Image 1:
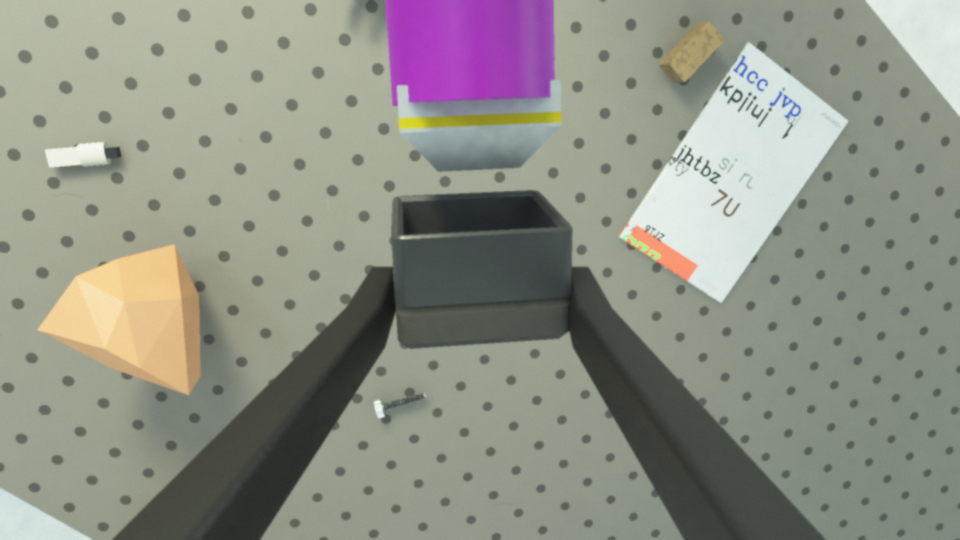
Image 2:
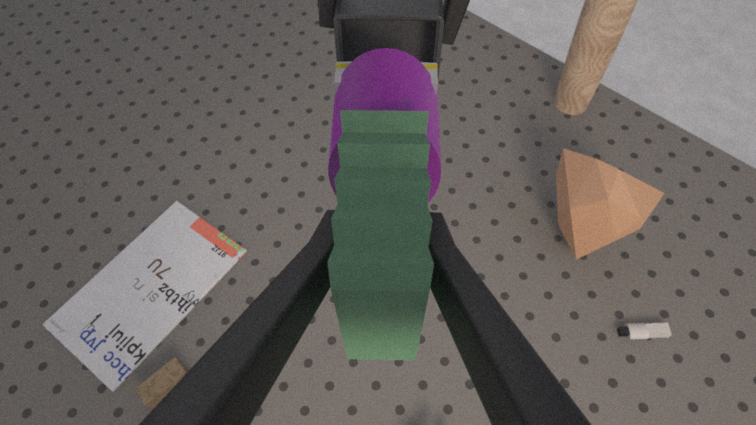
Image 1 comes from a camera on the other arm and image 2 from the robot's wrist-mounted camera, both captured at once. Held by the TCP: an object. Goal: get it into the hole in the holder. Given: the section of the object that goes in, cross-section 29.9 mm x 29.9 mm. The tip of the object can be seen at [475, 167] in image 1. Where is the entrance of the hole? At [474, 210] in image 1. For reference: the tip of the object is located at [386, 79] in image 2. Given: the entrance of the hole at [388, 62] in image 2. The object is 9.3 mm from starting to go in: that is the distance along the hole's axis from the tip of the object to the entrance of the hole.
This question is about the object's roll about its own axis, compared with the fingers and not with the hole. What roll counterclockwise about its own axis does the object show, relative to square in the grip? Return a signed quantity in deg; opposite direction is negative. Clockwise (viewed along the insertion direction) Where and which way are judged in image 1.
0
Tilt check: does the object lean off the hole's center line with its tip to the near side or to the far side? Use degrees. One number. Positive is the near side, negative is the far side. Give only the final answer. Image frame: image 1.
6
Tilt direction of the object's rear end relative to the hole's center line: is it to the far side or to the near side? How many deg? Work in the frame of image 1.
far side, 6°
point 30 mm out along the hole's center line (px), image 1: [471, 63]
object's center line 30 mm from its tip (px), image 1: [468, 14]
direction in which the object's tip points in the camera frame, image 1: [0.04, 0.97, 0.22]
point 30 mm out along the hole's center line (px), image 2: [386, 123]
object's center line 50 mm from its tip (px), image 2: [383, 210]
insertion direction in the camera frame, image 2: [0.04, -0.80, 0.60]
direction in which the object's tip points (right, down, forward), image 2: [0.03, -0.86, 0.51]
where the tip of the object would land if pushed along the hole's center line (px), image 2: [387, 62]
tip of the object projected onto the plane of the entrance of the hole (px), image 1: [475, 210]
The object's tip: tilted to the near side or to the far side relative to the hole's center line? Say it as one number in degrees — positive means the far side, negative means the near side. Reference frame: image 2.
-6
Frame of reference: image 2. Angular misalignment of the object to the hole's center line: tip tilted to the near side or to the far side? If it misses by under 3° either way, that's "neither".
near side
